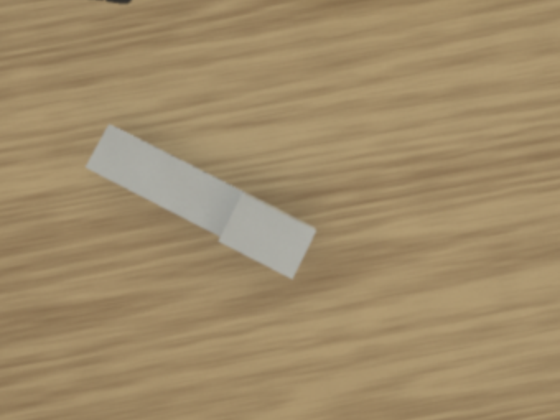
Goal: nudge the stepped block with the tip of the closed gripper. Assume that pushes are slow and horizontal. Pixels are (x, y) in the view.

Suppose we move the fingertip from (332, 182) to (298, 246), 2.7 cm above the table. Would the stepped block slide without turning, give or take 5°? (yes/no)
no
